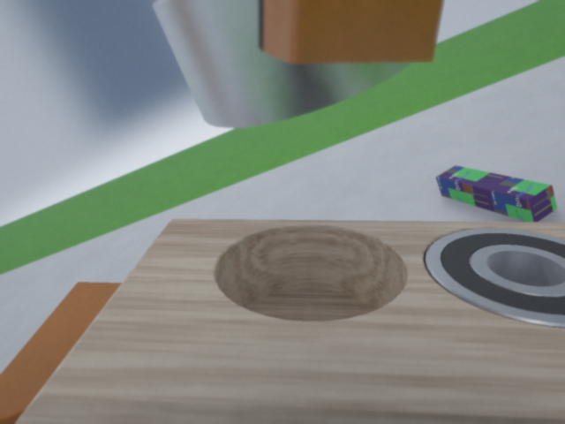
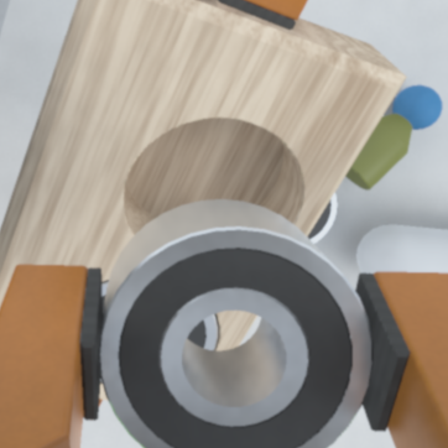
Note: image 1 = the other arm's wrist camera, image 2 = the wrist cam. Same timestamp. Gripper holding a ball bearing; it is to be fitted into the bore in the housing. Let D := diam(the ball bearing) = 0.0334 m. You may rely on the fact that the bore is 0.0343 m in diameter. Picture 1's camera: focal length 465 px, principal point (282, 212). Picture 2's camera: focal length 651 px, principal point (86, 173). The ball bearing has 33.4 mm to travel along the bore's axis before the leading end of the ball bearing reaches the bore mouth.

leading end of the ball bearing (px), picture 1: (309, 74)
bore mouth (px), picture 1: (310, 263)
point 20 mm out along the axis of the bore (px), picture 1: (310, 156)
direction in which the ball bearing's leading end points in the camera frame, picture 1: [0.33, 0.82, 0.47]
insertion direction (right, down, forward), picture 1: [0.02, 0.92, 0.38]
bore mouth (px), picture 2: (212, 199)
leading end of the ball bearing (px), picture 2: (218, 310)
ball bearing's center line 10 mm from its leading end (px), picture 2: (227, 338)
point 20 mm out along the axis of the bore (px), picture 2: (228, 262)
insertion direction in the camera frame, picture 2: [0.04, -0.48, 0.87]
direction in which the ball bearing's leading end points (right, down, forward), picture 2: [0.08, -0.17, 0.98]
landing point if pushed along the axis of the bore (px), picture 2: (193, 194)
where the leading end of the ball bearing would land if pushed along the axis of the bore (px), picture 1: (309, 274)

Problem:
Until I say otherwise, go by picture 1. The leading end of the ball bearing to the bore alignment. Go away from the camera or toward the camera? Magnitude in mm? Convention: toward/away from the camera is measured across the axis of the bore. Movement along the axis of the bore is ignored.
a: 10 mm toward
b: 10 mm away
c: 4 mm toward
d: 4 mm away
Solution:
d

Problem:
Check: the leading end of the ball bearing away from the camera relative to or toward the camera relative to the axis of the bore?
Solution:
toward

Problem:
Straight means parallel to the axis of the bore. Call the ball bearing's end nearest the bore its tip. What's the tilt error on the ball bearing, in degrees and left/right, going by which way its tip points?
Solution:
17.5° right

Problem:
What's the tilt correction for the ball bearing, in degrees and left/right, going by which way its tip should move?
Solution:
17.5° left

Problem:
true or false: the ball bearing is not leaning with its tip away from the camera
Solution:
false
